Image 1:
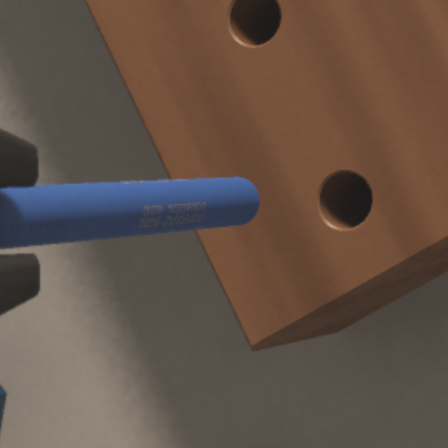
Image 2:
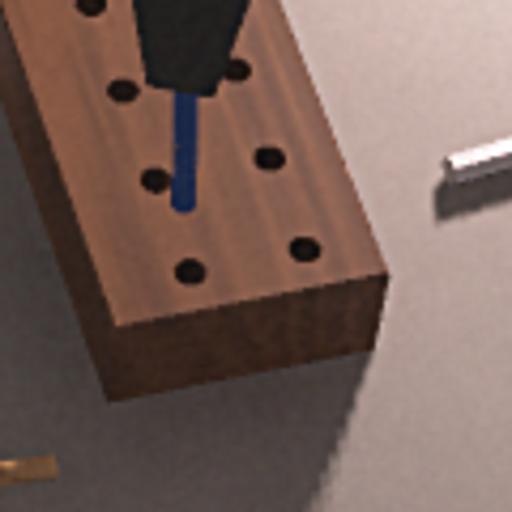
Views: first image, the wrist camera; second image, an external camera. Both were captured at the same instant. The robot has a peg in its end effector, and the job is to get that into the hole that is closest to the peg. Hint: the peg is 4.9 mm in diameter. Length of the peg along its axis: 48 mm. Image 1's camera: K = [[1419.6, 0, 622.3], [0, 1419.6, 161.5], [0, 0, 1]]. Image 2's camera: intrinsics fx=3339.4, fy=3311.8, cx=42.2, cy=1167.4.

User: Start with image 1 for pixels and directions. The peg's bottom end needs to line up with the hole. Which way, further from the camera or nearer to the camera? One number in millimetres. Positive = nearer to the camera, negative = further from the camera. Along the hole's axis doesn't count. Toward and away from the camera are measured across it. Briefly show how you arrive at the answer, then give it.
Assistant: Image 1: tip at (238, 201), hole at (344, 200)
Image 2: tip at (183, 203), hole at (190, 272)
Let g be the gap along the axis, d the offset away from image 1's camera, and s the offset downward in image 1
s ≈ 0.0 mm
In image 1 it looks 10.5 mm out along the axis: 0.41 g + 0.91 d = 10.5
In image 2 it looks 12.6 mm out along the axis: 0.64 g + 0.07 d - 0.77 s = 12.6
Solving: g = 19.4 mm, d = 2.8 mm
Answer: 2.8
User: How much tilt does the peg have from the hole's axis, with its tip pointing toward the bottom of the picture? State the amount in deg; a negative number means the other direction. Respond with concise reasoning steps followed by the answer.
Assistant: Tip at (238, 201)
30 mm back along its center line: (35, 215)
If it were straight, that would be at (55, 202)
The difference has a component of 12.5 px toward the bottom of the picture
At about 12.48 px/mm, that's 12.5 / 12.48 = 1.0 mm
Its rear end leans asin(1.0 / 30) = 2° that way, so its tip points toward the top of the picture
Answer: -2
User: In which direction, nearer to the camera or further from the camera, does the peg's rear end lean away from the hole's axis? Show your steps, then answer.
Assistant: If it were straight, the peg would be seen about 28° from end-on
It's seen about 32° from end-on
Its rear end leans 32 - 28 = 4° further from the camera, so its tip points nearer to the camera
Answer: Further
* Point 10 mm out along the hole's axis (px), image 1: (305, 200)
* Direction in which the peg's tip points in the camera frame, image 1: [0.28, -0.01, 0.96]
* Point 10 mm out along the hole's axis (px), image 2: (194, 238)
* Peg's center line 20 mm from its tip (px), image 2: (185, 133)
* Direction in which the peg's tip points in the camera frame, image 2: [0.02, 0.39, 0.92]
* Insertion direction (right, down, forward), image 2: [-0.04, 0.41, 0.91]
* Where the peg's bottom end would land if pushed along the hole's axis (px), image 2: (175, 269)
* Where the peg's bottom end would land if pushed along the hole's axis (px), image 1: (321, 200)
